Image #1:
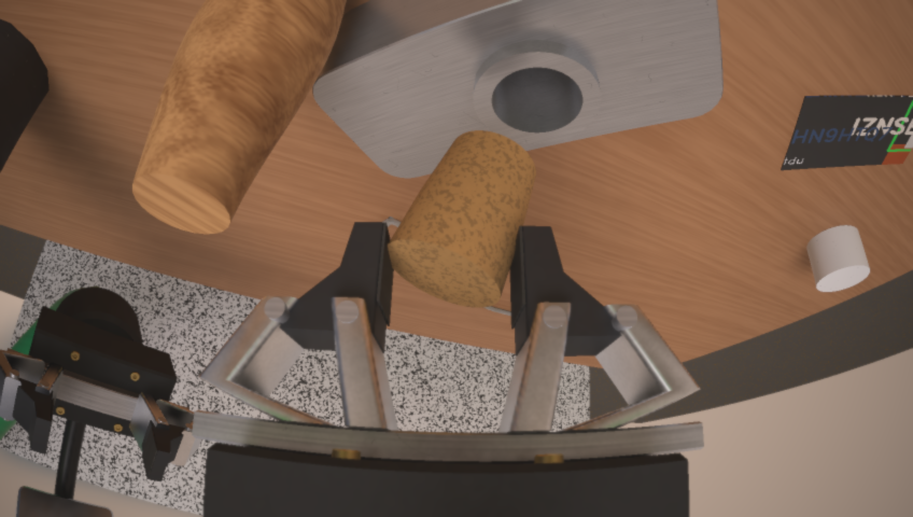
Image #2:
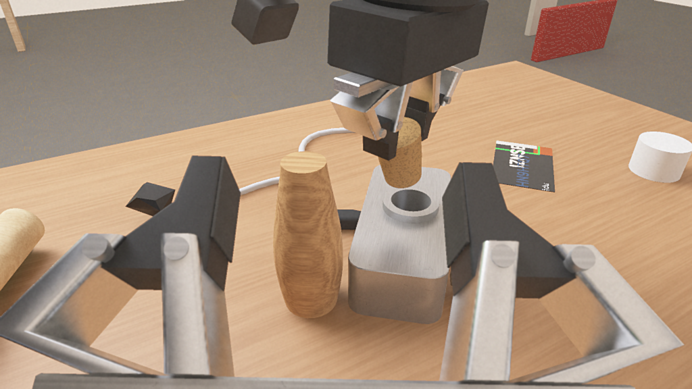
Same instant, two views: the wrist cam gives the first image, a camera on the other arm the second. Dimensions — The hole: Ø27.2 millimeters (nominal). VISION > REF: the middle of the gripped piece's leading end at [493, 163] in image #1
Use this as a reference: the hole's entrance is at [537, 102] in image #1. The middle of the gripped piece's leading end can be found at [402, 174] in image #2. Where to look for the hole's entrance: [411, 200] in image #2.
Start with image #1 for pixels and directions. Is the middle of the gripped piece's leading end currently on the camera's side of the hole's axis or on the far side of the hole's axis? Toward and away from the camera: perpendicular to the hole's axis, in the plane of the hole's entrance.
Camera's side
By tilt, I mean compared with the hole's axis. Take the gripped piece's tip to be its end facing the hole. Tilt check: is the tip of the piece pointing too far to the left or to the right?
right
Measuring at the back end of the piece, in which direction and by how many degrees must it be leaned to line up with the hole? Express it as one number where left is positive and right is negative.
-17°
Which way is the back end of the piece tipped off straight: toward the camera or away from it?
The back end is tipped toward the camera.
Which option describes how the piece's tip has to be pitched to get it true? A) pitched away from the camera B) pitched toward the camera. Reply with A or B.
B
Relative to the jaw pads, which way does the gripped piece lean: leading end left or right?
Right
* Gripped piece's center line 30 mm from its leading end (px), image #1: [449, 258]
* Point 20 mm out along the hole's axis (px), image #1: [539, 153]
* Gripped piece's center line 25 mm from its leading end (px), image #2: [398, 145]
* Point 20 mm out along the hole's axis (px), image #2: [413, 174]
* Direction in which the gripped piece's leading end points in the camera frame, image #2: [0.19, 0.68, 0.71]
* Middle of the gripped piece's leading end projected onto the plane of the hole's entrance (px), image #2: [400, 208]
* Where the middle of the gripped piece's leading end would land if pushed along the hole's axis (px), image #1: [495, 97]
